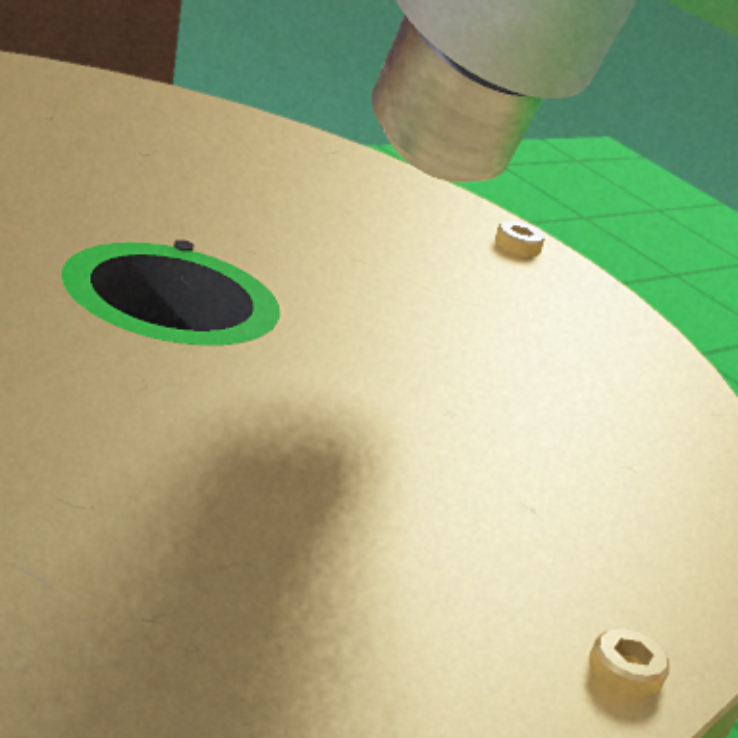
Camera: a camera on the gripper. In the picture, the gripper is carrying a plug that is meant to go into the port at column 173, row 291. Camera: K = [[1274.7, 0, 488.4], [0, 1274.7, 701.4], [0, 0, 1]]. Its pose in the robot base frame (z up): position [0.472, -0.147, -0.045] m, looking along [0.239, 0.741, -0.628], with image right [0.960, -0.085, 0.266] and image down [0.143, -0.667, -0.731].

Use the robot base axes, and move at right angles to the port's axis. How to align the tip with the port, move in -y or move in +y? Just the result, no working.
-y
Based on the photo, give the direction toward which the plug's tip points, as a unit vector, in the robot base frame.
[-0.16, 0.27, -0.95]
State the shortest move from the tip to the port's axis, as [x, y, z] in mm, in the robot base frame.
[-22.5, -12.2, 0.0]
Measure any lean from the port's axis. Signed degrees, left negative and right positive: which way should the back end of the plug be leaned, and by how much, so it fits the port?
-9.8°
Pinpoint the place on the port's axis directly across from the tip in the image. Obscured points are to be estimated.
(192, 129)
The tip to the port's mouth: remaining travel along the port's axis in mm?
15.3 mm
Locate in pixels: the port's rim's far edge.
(184, 260)
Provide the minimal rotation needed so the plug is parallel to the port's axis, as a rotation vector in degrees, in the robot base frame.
[-16, -9, 0]
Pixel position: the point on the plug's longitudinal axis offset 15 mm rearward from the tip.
(498, 8)
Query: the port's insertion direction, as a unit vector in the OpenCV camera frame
[-0.27, 0.73, 0.63]
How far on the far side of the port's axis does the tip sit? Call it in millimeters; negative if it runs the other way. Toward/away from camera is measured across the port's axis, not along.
13.3
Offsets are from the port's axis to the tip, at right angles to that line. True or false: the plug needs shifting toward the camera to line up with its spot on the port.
True
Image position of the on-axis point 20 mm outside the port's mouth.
(199, 74)
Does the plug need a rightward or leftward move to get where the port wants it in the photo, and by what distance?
Leftward, 21.9 mm
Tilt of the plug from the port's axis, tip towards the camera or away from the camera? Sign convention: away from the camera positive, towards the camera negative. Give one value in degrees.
15.6
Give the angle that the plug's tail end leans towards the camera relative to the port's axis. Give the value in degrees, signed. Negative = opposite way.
15.6
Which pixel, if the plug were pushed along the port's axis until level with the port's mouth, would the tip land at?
(399, 289)
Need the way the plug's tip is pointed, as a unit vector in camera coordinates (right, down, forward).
[-0.43, 0.49, 0.76]
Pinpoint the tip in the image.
(433, 144)
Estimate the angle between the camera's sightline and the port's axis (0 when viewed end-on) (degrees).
64.9°
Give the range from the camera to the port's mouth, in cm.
13.1 cm
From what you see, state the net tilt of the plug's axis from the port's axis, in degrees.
18.3°
